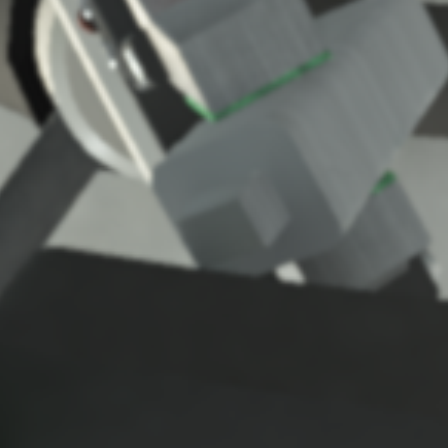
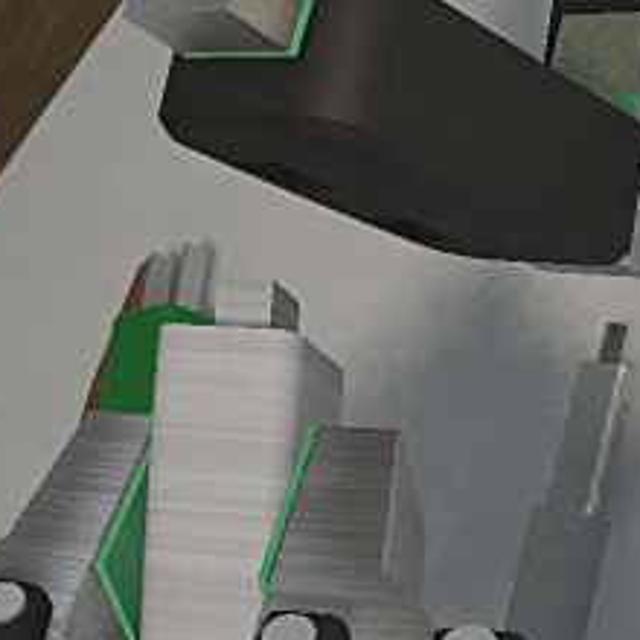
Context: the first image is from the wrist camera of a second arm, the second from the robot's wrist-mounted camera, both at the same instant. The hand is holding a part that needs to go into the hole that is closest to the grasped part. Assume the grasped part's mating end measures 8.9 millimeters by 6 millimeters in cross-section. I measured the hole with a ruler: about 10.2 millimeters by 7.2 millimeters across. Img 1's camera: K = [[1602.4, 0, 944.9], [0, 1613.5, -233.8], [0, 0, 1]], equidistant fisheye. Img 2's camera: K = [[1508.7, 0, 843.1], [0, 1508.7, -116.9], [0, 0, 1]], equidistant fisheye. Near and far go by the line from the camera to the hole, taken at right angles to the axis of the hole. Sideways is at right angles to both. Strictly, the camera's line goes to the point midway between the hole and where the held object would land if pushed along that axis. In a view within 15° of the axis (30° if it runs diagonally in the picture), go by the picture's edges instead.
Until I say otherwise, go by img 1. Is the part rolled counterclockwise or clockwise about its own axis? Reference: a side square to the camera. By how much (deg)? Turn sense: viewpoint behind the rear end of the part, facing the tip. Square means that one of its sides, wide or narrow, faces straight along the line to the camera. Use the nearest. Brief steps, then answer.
Across its tip, its midline runs from [206, 209] to [234, 257]
Square to the camera, that would run from [199, 215] to [241, 252]
So it's rolled about 23° counterclockwise
So: counterclockwise, 23 deg
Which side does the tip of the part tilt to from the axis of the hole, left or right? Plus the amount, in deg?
left, 4 deg
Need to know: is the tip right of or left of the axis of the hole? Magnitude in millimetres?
left, 0.3 mm
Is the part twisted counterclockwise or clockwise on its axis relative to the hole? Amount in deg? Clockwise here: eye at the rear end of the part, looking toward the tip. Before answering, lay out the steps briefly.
Across its tip, its midline runs from [206, 209] to [234, 257]
Matched to the hole, that would run from [216, 208] to [224, 258]
So it's rolled about 24° clockwise
So: clockwise, 24 deg
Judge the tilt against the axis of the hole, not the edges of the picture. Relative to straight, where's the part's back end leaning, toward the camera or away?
It's leaning away from the camera.
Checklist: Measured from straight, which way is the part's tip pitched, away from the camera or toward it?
The tip is pitched 9° toward the camera.
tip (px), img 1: [220, 234]
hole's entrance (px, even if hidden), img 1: [173, 312]
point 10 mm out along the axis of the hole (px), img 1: [212, 251]
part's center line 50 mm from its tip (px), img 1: [369, 59]
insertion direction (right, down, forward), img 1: [-0.02, 0.35, -0.94]
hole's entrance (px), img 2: [287, 176]
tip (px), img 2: [260, 289]
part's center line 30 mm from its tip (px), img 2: [239, 578]
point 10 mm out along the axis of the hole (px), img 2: [268, 269]
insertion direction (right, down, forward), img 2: [0.10, -0.90, 0.42]
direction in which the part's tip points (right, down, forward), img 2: [-0.04, -0.86, 0.52]
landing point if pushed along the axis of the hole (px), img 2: [283, 176]
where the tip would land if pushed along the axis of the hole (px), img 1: [172, 308]
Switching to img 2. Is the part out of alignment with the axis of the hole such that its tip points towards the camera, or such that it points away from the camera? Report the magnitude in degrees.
away, 9 deg
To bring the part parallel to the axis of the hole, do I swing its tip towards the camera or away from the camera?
towards
